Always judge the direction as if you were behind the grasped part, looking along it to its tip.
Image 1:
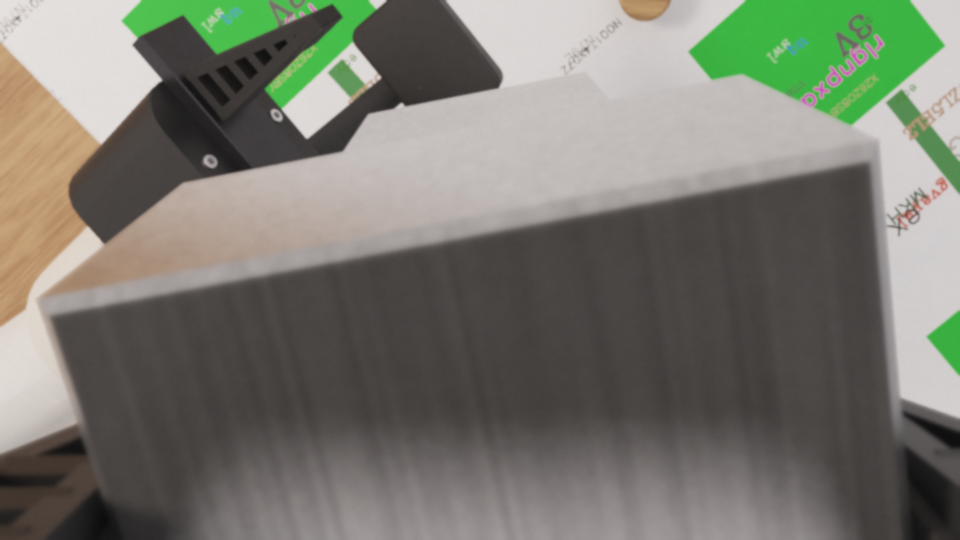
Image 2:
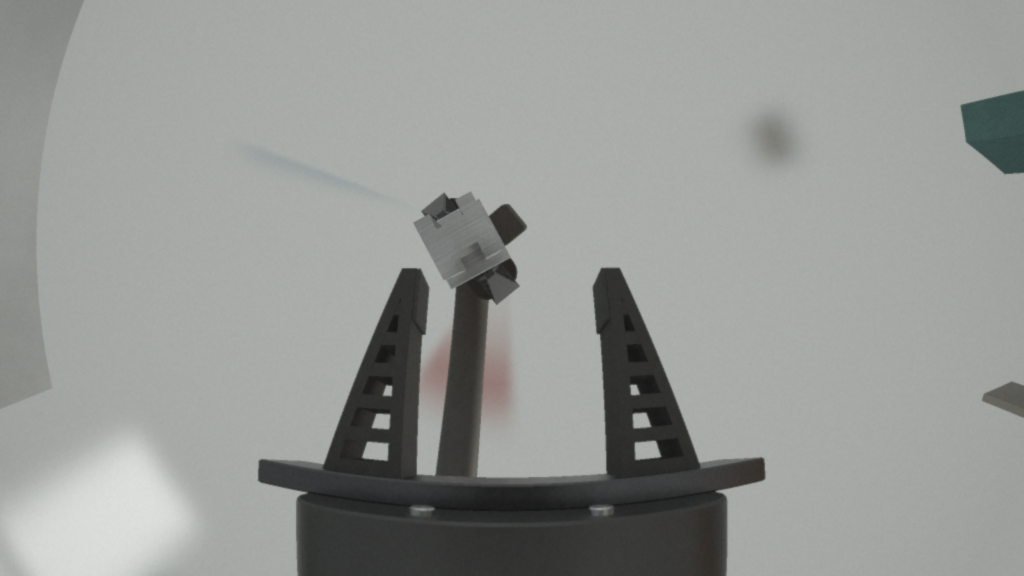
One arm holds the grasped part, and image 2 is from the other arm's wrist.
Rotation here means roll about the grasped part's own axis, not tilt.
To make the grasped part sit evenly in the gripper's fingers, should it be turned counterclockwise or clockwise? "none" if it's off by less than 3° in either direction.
clockwise
